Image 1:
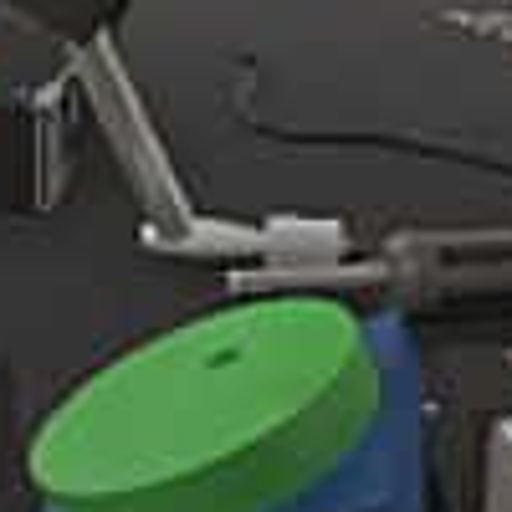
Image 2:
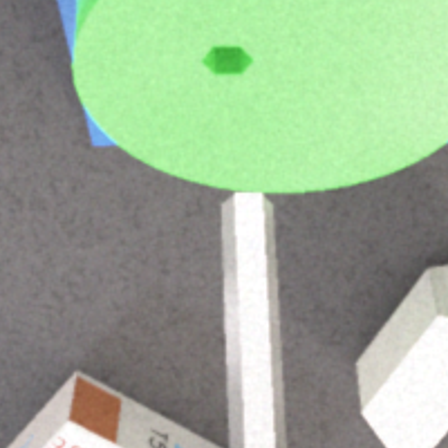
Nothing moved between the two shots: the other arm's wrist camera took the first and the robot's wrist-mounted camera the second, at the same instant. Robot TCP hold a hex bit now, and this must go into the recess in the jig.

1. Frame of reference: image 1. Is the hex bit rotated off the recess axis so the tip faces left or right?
right
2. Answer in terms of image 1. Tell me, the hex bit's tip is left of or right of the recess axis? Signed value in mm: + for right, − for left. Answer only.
1.6
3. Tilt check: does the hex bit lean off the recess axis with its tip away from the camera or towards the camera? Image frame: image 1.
away
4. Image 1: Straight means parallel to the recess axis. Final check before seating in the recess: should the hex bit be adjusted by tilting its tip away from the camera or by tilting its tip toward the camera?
It should be adjusted by tilting its tip 2° toward the camera.
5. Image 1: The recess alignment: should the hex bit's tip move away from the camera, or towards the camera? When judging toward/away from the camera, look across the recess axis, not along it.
away
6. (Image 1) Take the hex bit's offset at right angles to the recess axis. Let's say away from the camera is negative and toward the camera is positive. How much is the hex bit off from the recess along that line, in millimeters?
+3.5 mm
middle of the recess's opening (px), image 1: (224,357)
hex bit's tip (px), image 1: (179,236)
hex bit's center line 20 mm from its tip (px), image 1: (131,136)
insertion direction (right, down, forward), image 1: [0.39, 0.88, 0.27]
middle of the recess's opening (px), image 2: (227,60)
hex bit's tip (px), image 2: (247,202)
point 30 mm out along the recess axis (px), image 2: (227,238)
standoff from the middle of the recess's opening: 25.9 mm
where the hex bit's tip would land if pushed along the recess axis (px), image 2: (246,48)
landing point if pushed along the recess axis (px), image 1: (235,360)
